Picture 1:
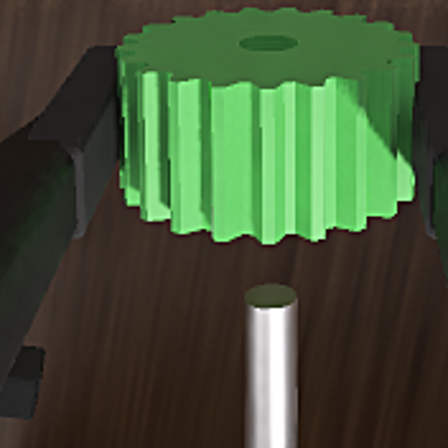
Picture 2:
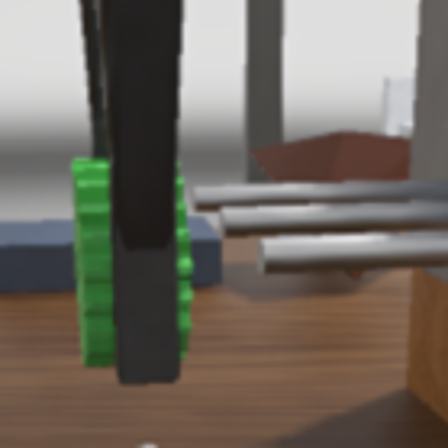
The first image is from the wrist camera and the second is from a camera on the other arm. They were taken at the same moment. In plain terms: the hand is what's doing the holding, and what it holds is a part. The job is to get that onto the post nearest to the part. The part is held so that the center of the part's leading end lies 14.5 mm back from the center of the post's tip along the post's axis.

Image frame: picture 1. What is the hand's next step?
It's lined up and straight, so guide it straight on.
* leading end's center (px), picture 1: x=269, y=179
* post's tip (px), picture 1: x=270, y=296
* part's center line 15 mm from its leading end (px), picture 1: x=268, y=53
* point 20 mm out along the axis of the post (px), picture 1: x=269, y=134
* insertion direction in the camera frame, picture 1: [0.00, 0.98, 0.17]
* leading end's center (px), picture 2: x=176, y=261
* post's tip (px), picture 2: x=261, y=256
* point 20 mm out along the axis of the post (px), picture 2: x=143, y=261
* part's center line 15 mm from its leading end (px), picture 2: x=86, y=265
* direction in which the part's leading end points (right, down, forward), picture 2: [0.98, -0.06, 0.18]
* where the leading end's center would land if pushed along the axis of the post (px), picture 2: x=261, y=257
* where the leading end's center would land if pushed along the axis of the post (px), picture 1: x=270, y=295
